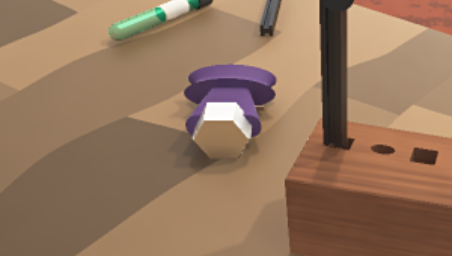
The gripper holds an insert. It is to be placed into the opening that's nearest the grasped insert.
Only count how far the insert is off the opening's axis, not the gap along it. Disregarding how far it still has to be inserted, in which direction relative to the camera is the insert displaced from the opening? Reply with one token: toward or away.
toward
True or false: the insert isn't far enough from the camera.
True
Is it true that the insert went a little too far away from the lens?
No
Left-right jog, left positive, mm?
-2.5 mm
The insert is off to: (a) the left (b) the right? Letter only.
a
